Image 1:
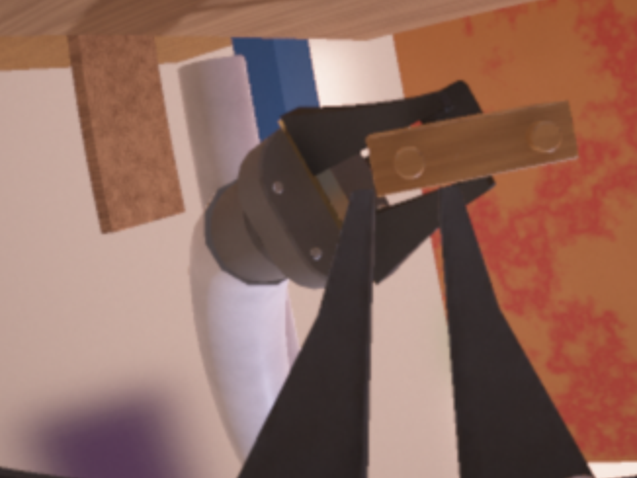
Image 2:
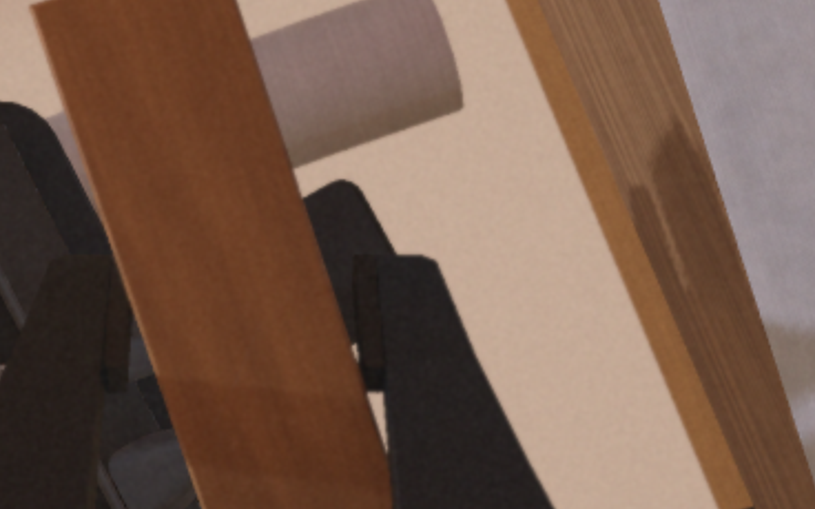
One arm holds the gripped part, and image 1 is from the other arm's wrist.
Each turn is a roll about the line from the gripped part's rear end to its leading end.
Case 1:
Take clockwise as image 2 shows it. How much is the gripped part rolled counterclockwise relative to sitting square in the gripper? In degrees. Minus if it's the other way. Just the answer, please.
19
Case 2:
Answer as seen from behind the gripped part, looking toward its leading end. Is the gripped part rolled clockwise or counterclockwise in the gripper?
counterclockwise
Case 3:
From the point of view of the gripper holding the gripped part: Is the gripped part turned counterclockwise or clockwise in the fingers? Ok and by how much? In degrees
counterclockwise, 19°
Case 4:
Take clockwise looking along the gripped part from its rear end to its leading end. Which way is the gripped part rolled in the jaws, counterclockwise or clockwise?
counterclockwise
